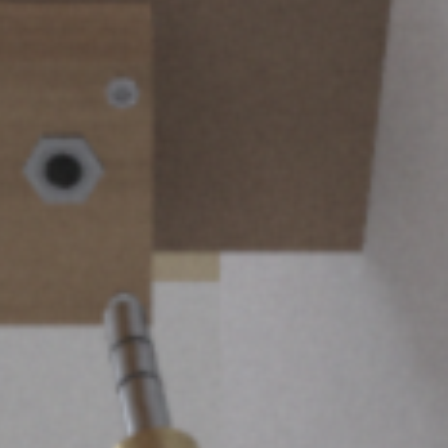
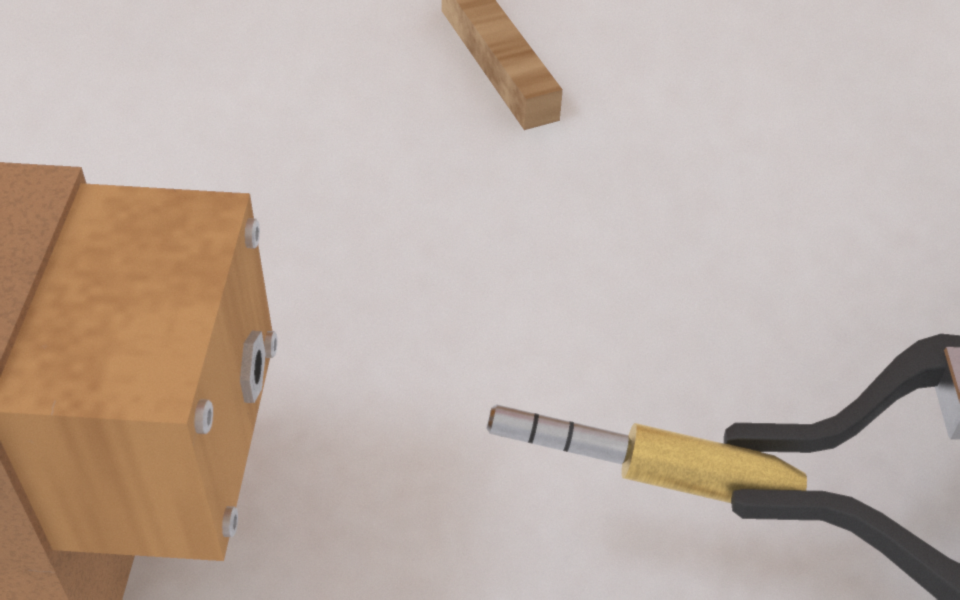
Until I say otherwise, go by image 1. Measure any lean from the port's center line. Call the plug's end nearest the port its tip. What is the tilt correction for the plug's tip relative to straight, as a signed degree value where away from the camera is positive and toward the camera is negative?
+5°

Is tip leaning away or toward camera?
toward

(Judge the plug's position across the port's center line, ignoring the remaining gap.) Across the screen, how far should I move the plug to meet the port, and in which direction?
11.4 mm to the left

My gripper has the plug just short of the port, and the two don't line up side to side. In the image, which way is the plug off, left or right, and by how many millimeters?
Right, 11.4 mm

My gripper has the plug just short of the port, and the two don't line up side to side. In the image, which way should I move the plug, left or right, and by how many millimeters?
Left, 11.4 mm

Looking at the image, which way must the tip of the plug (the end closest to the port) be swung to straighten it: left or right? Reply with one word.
right

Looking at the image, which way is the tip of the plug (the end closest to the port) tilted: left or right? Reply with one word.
left

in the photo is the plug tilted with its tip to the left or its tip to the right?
left
